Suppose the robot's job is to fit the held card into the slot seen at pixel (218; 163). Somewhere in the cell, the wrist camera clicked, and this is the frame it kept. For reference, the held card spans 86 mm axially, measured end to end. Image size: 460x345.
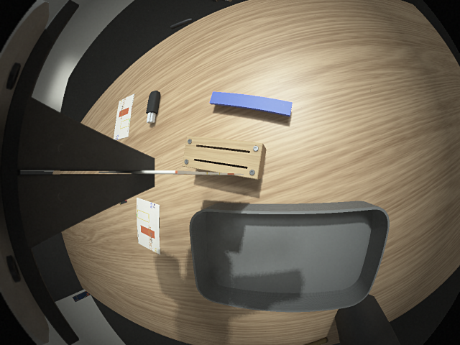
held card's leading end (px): [212, 174]
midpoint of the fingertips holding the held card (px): [147, 172]
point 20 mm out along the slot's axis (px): [209, 162]
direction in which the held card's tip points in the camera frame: [0.31, 0.02, 0.95]
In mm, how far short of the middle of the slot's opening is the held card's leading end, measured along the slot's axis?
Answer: Hard to tell from this far: about 10 to 26 mm. A closer look would help.
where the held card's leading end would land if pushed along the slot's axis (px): [219, 174]
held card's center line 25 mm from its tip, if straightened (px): [198, 174]
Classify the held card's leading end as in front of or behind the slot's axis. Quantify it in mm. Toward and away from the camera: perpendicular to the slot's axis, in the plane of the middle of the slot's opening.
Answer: 0.8 mm in front
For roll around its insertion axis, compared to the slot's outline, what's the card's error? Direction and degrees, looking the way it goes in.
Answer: Counterclockwise 9°
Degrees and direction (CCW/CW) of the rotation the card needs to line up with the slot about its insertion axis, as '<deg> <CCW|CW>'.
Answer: 9 CW
